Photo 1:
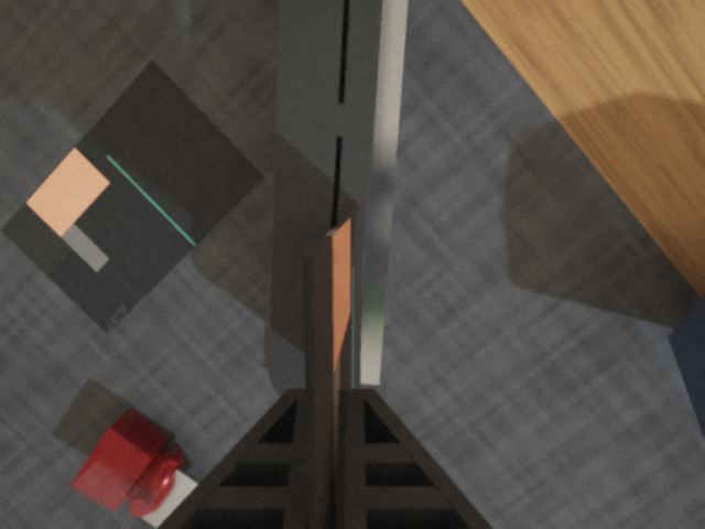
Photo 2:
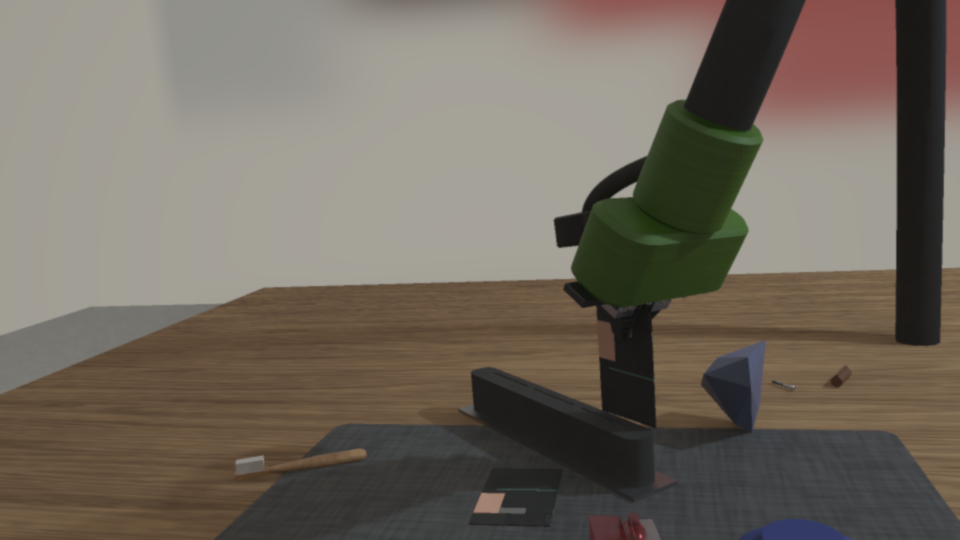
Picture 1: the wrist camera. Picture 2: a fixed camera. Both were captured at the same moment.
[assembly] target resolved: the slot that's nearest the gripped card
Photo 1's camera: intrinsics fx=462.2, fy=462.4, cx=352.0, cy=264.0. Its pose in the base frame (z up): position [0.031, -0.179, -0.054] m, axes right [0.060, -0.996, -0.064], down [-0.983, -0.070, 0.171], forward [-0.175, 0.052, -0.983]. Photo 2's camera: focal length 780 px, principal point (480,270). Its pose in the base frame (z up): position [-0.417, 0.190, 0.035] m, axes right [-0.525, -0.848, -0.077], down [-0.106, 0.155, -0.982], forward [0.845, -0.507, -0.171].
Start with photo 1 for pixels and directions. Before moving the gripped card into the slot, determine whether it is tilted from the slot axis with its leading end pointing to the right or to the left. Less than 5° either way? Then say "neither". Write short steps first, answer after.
Leading end at (359,304)
50 mm back along its center line: (344,380)
If it were straight, that would be at (345,380)
The difference has a component of 0.8 px to the left
At about 5.86 px/mm, that's 0.8 / 5.86 = 0.1 mm
Its back end leans asin(0.1 / 50) = 0° that way
=> neither
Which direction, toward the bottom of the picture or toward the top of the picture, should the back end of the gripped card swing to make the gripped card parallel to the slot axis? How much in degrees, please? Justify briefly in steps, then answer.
Leading end at (359,304)
50 mm back along its center line: (344,380)
If it were straight, that would be at (345,380)
The difference has a component of 0.1 px toward the bottom of the picture
At about 5.54 px/mm, that's 0.1 / 5.54 = 0.0 mm
Its back end leans asin(0.0 / 50) = 0° that way
=> 0°
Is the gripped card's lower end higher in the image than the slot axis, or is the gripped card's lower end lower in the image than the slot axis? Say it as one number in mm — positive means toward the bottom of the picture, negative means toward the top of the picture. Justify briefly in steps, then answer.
Leading end at (359,304), slot at (333,239)
Gap along the axis ≈ 0.8 mm
Pushed straight in, it lands at (359,303)
Its miss has a component of 64.1 px toward the bottom of the picture
Scale that way ≈ 3.57 px/mm
Offset = 64.1 / 3.57 = 18.0 mm
=> 18.0
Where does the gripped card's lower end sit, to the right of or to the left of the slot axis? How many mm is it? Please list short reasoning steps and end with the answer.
Leading end at (359,304), slot at (333,239)
Gap along the axis ≈ 0.8 mm
Pushed straight in, it lands at (359,303)
Its miss has a component of 26.2 px to the right
Scale that way ≈ 3.62 px/mm
Offset = 26.2 / 3.62 = 7.2 mm
=> 7.2 mm right
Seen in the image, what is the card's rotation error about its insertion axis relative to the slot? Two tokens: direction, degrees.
anticlockwise 3
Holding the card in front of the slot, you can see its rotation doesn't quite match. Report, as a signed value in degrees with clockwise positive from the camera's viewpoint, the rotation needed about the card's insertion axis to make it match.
+3 degrees
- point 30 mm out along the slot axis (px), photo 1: (318,256)
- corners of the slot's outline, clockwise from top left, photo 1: (336,139), (341,140), (330,332), (326,331)
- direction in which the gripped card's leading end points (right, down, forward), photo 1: [0.07, -0.17, 0.98]
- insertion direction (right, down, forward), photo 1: [0.06, -0.17, 0.98]
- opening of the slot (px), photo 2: (603,416)
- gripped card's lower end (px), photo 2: (628,419)
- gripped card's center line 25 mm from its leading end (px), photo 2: (626,386)
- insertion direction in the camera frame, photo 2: [0.08, 0.98, 0.17]
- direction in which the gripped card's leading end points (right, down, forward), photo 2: [0.08, 0.98, 0.17]
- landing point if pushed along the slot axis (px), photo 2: (628,420)
